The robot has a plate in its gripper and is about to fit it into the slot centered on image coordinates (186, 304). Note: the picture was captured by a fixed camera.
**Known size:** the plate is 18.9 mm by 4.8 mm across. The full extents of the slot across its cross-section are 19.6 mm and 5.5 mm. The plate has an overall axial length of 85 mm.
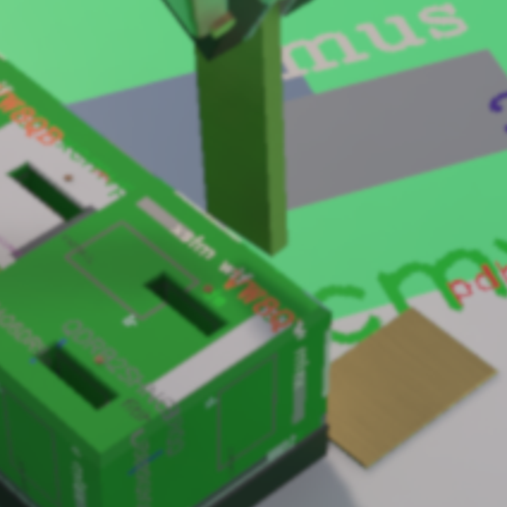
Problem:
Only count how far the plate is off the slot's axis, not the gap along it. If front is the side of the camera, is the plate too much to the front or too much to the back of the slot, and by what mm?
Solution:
Too much to the back, 13.0 mm.
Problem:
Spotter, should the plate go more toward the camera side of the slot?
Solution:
Yes
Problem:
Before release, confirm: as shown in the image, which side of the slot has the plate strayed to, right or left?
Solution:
Right
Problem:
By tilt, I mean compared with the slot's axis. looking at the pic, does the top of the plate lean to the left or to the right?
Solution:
left
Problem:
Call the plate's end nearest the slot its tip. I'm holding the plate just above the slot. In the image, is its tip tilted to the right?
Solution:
Yes
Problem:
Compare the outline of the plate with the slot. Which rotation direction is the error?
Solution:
Counterclockwise
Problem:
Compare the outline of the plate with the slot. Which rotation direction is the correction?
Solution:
Clockwise
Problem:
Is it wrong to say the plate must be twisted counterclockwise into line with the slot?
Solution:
Yes
